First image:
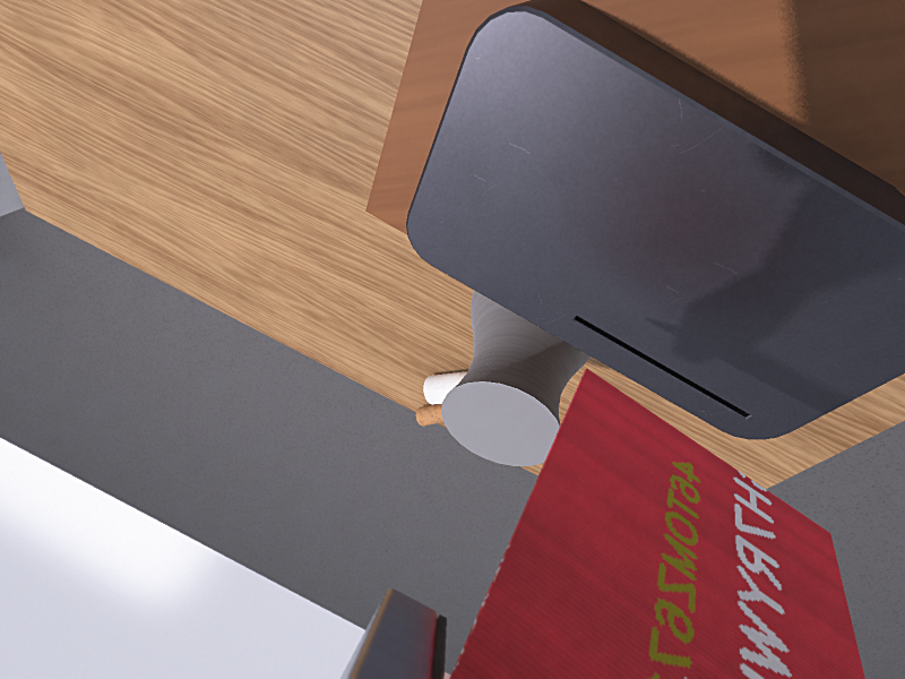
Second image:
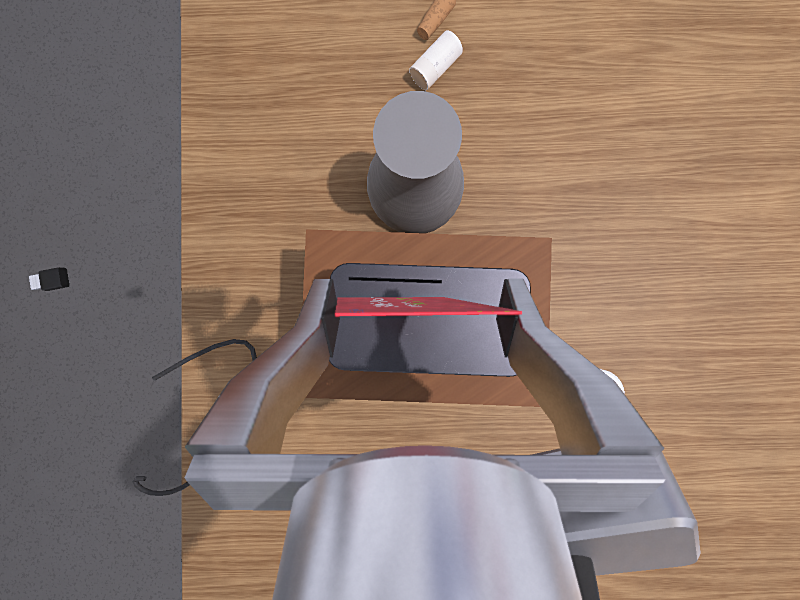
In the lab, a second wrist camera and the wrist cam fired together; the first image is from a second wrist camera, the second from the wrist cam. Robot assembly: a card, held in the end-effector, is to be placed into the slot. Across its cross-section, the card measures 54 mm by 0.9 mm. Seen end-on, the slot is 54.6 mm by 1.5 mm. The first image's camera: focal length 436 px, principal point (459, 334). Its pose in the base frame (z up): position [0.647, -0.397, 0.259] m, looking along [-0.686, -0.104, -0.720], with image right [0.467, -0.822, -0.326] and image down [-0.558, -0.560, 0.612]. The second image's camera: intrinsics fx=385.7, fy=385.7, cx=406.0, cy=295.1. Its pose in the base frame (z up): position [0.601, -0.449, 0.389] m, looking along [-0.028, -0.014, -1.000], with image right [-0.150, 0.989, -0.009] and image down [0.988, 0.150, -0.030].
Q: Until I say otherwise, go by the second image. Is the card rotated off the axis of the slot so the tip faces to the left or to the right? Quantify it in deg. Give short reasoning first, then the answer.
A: Tip at (392, 298)
50 mm back along its center line: (410, 304)
If it were straight, that would be at (386, 295)
The difference has a component of 23.7 px to the right
At about 2.68 px/mm, that's 23.7 / 2.68 = 8.8 mm
Its back end leans asin(8.8 / 50) = 10° that way, so its tip points to the left
Answer: 10° left
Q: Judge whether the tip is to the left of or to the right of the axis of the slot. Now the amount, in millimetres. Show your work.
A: Tip at (392, 298), slot at (395, 280)
Gap along the axis ≈ 33.5 mm
Pushed straight in, it lands at (395, 299)
Its miss has a component of 0.1 px to the left
Scale that way ≈ 1.7 px/mm
Offset = 0.1 / 1.7 = 0.1 mm
Answer: 0.1 mm left
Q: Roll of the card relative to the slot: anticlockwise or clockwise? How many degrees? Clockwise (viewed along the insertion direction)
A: 2° anticlockwise
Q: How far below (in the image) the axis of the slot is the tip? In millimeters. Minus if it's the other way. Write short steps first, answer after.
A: Tip at (392, 298), slot at (395, 280)
Gap along the axis ≈ 33.5 mm
Pushed straight in, it lands at (395, 299)
Its miss has a component of 19.4 px toward the bottom of the picture
Scale that way ≈ 1.7 px/mm
Offset = 19.4 / 1.7 = 11.4 mm
Answer: 11.4
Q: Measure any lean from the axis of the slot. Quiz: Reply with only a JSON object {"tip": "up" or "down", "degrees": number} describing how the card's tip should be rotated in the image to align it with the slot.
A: {"tip": "down", "degrees": 4}
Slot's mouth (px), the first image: (662, 368)
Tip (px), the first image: (702, 447)
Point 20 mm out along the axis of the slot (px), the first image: (662, 424)
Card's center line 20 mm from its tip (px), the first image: (698, 529)
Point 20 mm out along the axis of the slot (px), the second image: (393, 277)
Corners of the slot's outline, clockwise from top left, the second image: (350, 277), (440, 280), (440, 282), (350, 279)
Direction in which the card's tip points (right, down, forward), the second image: [-0.17, -0.04, 0.98]
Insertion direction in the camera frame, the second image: [0.01, 0.03, 1.00]
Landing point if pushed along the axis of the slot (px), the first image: (692, 341)
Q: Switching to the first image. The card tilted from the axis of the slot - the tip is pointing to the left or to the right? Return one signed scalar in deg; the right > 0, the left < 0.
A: 5
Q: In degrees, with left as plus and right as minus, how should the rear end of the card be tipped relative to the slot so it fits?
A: -5°
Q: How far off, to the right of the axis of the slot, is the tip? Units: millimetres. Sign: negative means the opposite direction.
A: 7.3
